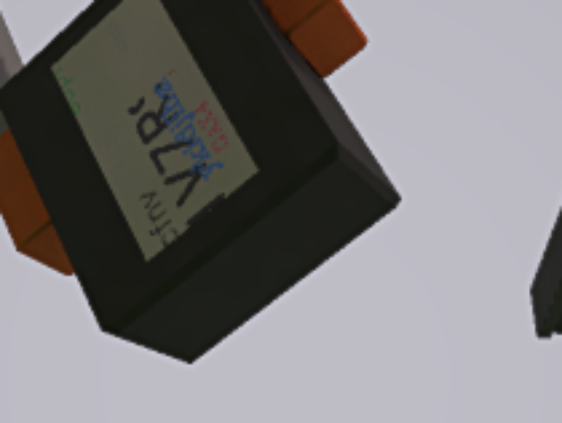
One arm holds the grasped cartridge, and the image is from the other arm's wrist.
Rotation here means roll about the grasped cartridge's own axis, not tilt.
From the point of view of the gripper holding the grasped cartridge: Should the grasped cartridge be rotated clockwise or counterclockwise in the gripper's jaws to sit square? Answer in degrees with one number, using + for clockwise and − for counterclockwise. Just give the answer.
-3
